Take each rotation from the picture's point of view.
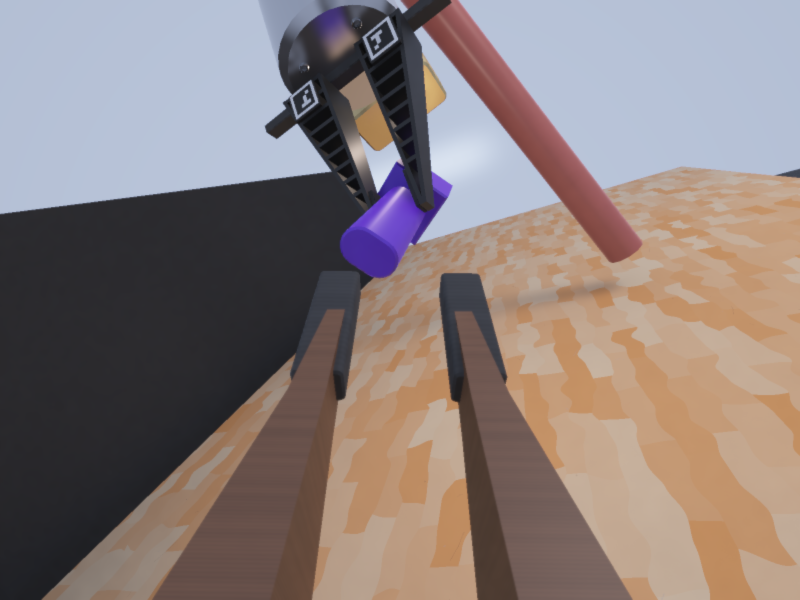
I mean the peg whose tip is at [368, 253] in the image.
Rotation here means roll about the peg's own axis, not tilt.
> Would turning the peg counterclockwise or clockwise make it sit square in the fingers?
Clockwise
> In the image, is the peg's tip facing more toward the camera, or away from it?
Toward
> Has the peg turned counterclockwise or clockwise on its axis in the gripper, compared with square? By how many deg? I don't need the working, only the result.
26 deg counterclockwise
